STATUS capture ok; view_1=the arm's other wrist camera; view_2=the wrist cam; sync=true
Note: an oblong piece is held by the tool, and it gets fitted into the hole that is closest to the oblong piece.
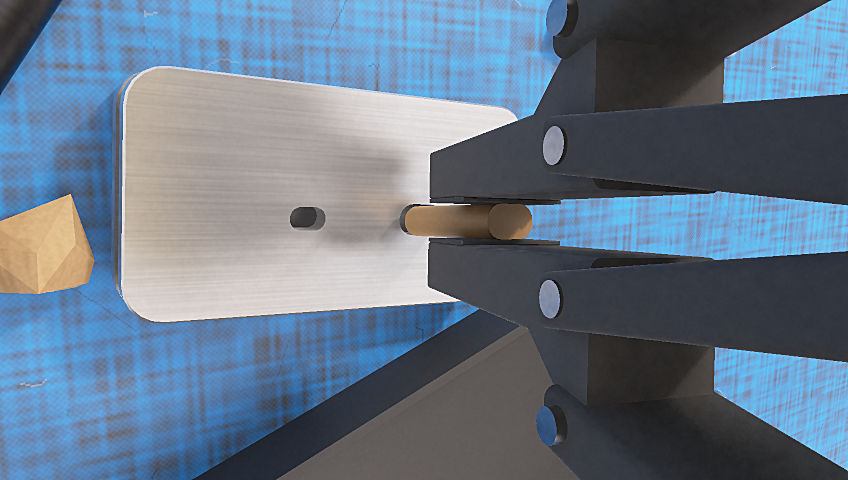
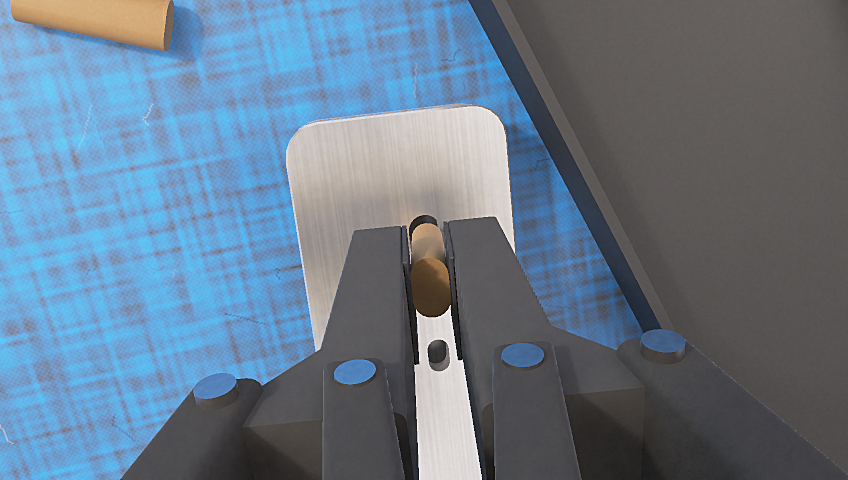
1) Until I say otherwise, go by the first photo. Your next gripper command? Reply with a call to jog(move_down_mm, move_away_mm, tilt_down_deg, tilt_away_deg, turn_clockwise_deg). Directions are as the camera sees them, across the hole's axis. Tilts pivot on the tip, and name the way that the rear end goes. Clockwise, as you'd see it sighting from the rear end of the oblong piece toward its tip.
jog(-0.1, 0.9, 7, 1, 0)

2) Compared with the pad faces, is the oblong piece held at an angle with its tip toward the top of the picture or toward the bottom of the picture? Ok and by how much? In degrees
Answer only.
1° down
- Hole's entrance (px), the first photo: (420, 219)
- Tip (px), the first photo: (425, 221)
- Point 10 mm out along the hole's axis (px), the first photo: (446, 225)
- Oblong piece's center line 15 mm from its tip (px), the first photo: (466, 221)
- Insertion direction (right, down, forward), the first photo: [-0.52, -0.15, 0.84]
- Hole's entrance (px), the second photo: (425, 240)
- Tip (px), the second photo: (428, 247)
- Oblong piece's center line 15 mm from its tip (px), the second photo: (429, 266)
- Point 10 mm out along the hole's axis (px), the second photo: (432, 251)
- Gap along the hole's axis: 3.3 mm
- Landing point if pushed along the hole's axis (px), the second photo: (425, 244)
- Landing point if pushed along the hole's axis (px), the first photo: (417, 219)
